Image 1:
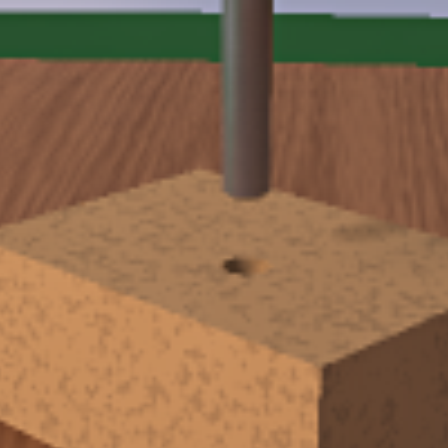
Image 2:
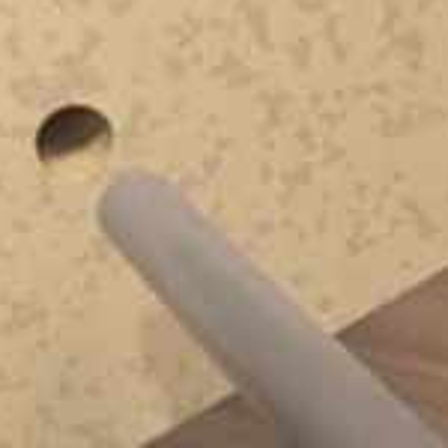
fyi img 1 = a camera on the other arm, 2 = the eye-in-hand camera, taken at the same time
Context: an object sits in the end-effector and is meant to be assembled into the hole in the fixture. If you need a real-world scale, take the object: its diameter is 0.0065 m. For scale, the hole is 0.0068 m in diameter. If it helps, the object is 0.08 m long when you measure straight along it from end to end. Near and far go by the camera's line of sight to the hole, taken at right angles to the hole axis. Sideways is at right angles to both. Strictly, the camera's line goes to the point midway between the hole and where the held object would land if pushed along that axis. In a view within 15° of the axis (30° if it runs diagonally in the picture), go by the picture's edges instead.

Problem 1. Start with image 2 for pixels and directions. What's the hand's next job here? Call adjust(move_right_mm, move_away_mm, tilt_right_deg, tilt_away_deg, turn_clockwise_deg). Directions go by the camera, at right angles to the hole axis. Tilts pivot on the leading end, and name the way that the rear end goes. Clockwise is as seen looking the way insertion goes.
adjust(0.0, 0.0, 0, 0, 0)
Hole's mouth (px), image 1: [245, 266]
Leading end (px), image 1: [246, 194]
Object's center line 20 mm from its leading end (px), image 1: [247, 46]
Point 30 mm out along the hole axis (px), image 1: [247, 46]
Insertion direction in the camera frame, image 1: [0.02, 0.95, 0.32]
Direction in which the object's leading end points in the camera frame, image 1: [0.02, 0.95, 0.32]
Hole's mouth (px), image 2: [74, 141]
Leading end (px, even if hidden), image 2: [134, 205]
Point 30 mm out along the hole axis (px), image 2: [304, 385]
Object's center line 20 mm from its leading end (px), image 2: [305, 386]
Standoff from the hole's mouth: 10 mm
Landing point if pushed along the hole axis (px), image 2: [74, 141]
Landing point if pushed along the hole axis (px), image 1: [246, 266]
